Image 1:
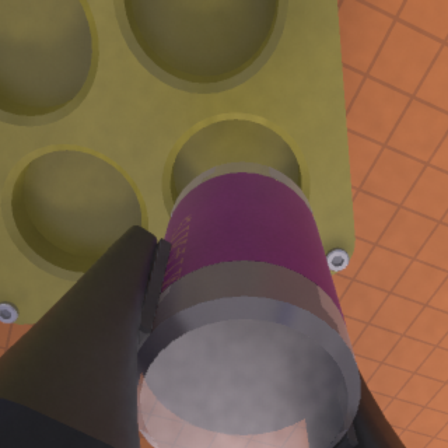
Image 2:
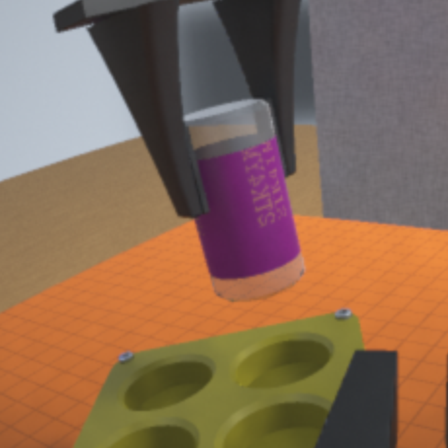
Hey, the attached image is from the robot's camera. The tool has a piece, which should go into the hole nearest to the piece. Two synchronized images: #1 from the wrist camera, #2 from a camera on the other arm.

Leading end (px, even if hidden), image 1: x=242, y=231
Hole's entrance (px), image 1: x=236, y=190
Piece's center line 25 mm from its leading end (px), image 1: x=242, y=285
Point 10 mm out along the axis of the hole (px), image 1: x=236, y=203
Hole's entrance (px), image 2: x=280, y=358
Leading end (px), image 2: x=260, y=283
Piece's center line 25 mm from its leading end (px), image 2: x=242, y=213
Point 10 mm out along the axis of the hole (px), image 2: x=274, y=333
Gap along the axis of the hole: 28 mm
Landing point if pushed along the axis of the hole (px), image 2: x=280, y=356
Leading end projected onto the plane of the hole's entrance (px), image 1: x=241, y=188
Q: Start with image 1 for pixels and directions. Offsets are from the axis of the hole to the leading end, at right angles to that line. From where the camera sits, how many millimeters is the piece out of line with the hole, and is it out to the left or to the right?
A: 1 mm, to the right
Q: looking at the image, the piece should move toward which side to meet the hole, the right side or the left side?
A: the left side
